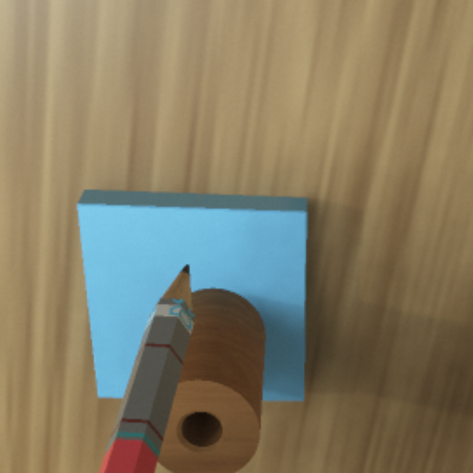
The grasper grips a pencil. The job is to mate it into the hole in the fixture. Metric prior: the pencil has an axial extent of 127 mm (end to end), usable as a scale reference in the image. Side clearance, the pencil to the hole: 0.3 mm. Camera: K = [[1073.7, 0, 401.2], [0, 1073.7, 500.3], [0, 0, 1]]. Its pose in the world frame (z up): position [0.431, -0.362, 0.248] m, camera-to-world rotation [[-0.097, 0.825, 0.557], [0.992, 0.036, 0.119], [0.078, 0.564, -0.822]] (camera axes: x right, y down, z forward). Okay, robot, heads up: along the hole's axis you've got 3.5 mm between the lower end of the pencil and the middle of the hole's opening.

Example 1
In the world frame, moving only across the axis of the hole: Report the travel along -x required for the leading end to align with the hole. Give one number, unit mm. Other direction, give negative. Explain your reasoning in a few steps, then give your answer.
Move right ≈ 8.1 mm, along [0.16, 0.99, 0.00]
Move farther from the camera ≈ 36.3 mm, along [0.99, -0.16, 0.00]
x: 8.1 × 0.16 + 36.3 × 0.99 = 37.2 mm
Answer: -37.2
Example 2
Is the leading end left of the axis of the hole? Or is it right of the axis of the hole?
left
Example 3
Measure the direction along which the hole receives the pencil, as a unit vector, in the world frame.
[0.00, 0.00, -1.00]
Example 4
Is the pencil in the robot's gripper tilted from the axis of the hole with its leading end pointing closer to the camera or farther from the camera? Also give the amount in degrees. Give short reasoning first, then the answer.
If it were straight, the pencil would be seen about 23° from end-on
It's seen about 31° from end-on
Its back end leans 31 - 23 = 8° farther from the camera, so its leading end points closer to the camera
Answer: 8° closer
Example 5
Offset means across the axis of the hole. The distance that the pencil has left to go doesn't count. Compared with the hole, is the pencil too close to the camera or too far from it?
Too close
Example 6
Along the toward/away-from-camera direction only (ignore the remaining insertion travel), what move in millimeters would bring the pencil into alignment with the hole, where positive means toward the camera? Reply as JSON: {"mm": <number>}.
{"mm": -36.3}
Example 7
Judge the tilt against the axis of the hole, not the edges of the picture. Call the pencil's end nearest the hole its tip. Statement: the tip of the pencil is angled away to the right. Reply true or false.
true
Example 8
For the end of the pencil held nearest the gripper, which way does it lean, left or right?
left
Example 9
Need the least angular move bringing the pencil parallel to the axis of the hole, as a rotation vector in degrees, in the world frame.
[-4, -8, 0]
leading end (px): [187, 266]
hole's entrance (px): [201, 431]
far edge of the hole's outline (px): [198, 448]
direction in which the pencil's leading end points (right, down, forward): [0.00, -0.67, 0.74]
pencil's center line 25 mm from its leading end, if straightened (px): [174, 324]
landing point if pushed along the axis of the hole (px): [188, 258]
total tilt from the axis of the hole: 9°
